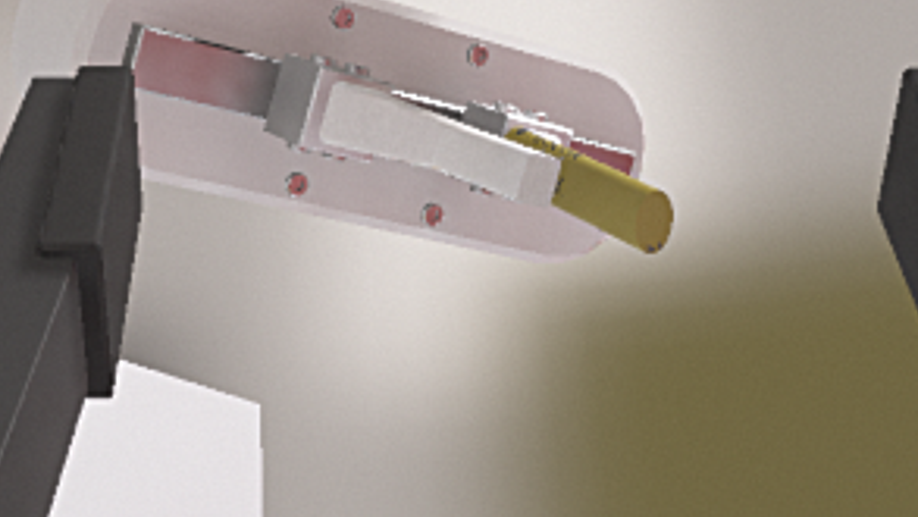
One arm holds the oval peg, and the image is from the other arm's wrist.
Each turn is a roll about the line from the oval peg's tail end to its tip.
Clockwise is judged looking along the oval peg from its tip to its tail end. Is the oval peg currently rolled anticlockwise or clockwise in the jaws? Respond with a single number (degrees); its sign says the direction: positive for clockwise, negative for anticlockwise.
-17
